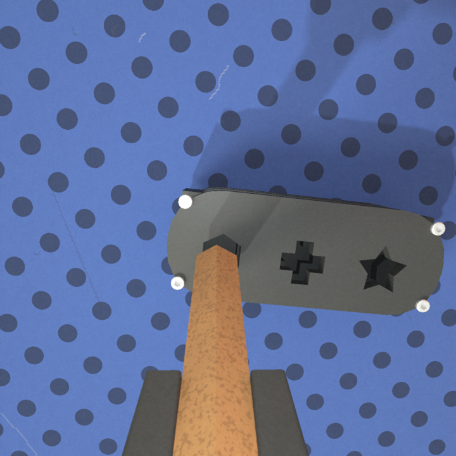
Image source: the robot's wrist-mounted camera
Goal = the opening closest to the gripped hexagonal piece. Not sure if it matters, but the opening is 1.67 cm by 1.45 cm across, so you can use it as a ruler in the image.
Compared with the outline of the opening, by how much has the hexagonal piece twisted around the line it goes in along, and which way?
Anticlockwise, 6°.
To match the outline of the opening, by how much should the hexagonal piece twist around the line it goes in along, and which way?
Clockwise, 6°.
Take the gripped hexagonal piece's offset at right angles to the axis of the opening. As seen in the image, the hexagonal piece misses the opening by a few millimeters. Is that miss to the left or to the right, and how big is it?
To the left, 1.9 mm
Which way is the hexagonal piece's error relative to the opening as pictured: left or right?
Left
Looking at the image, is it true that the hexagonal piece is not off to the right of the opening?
Yes
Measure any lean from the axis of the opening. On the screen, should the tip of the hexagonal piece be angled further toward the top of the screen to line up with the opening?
No
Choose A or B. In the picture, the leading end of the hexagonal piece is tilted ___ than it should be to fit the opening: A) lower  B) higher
B
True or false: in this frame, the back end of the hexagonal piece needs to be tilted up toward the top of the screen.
True
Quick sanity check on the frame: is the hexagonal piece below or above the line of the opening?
Below
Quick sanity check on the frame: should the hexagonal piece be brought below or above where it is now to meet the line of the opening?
Above
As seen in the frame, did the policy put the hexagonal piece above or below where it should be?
Below
